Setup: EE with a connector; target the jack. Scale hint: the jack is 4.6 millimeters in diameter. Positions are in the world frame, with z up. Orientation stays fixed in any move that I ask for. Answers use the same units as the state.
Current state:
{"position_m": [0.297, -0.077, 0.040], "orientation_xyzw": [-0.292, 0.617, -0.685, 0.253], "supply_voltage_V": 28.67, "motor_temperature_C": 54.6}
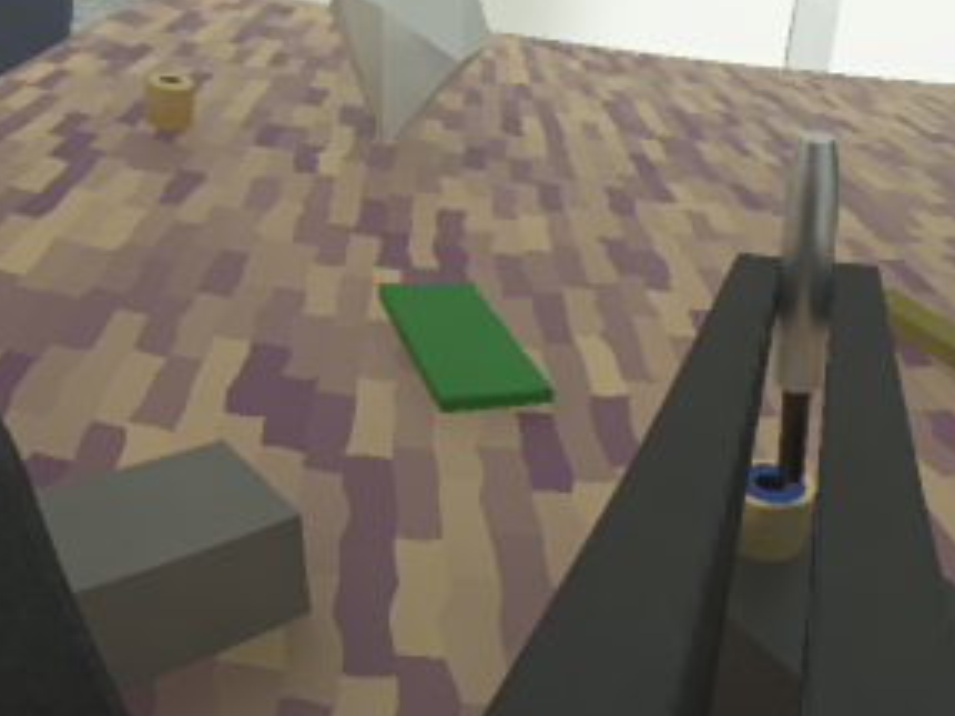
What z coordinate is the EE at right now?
0.040 m
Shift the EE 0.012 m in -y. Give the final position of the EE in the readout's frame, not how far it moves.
[0.297, -0.089, 0.040]
